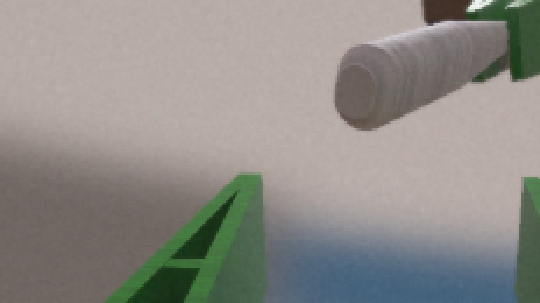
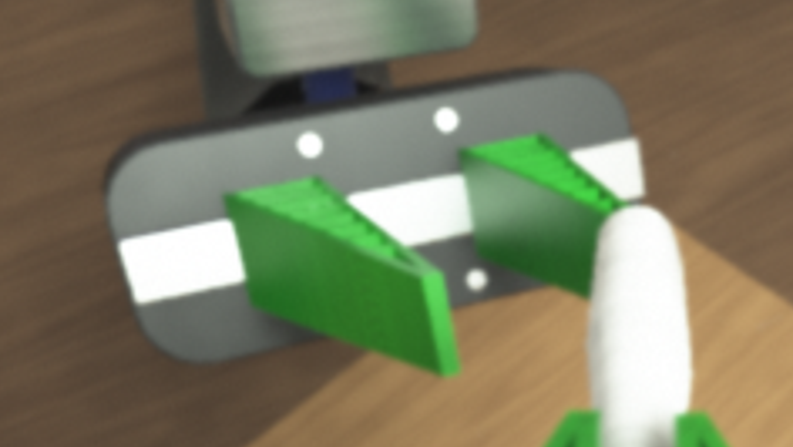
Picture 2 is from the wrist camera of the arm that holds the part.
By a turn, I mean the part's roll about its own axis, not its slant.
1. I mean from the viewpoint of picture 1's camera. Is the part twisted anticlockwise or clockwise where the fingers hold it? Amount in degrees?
clockwise, 18°
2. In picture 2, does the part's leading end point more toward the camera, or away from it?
away
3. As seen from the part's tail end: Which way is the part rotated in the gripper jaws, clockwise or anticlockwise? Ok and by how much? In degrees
anticlockwise, 18°
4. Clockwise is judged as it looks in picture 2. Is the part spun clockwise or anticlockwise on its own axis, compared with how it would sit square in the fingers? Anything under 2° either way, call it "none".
anticlockwise
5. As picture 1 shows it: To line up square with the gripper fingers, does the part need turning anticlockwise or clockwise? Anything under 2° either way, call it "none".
anticlockwise
